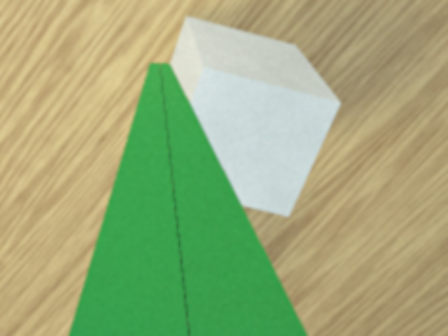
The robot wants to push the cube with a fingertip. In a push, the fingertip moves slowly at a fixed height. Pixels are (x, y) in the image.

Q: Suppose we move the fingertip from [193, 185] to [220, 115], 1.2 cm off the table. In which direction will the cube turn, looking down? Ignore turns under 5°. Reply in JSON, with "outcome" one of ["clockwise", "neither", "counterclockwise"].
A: {"outcome": "neither"}
